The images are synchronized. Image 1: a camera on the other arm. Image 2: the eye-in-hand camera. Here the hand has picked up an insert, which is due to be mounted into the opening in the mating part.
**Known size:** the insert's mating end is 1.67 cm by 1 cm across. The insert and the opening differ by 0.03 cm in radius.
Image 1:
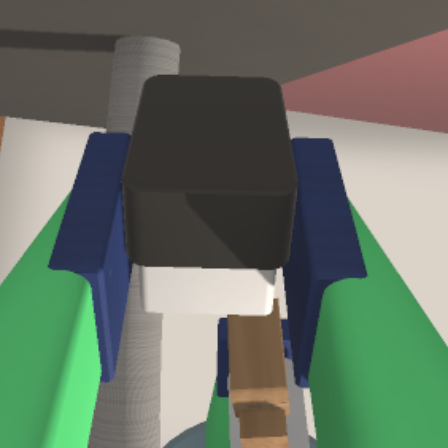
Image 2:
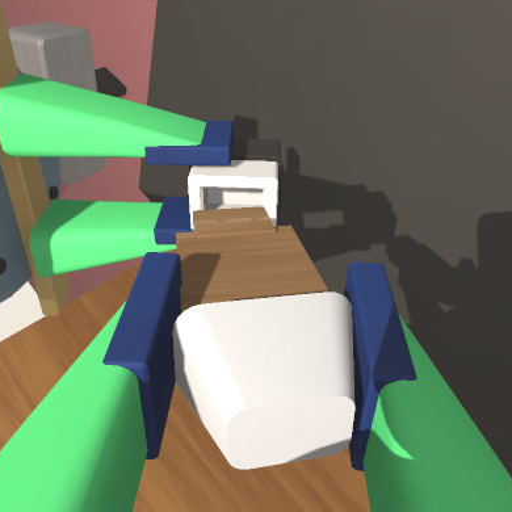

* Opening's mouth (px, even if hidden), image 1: (208, 248)
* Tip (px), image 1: (255, 341)
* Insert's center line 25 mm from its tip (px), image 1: (263, 393)
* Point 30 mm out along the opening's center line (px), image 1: (204, 366)
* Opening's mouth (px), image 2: (233, 205)
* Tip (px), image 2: (228, 226)
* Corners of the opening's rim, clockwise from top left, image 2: (202, 188), (263, 190), (262, 222), (204, 220)
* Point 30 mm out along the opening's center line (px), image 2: (222, 272)
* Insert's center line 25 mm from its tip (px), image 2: (246, 284)
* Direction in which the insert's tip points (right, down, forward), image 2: [-0.20, -0.38, 0.90]
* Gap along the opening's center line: 24.1 mm
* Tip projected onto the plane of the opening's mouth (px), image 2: (236, 178)
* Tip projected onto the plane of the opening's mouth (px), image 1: (263, 244)
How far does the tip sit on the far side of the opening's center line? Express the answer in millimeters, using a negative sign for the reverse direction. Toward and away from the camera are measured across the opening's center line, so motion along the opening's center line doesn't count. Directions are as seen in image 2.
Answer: -9.1
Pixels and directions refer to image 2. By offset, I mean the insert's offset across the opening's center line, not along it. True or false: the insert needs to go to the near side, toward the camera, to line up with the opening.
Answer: False
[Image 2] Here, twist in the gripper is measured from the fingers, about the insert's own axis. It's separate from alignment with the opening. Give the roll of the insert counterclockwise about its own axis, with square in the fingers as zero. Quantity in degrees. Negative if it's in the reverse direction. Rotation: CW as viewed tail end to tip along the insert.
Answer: 1
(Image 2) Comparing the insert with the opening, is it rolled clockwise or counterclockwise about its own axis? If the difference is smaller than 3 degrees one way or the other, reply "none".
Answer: none
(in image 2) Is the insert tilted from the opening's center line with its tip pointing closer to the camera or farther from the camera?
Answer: Farther
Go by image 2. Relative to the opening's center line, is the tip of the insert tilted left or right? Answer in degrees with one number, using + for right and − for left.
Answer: -12
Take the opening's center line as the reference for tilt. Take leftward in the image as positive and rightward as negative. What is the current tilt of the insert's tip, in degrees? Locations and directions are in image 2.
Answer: 12°
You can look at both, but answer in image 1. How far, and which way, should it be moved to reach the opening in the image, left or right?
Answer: 8.9 mm left
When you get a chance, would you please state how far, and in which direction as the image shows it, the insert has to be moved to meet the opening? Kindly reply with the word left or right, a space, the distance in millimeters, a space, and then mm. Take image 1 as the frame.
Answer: left 8.9 mm
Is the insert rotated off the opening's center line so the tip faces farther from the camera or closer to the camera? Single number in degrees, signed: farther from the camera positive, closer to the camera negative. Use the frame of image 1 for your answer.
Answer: -14
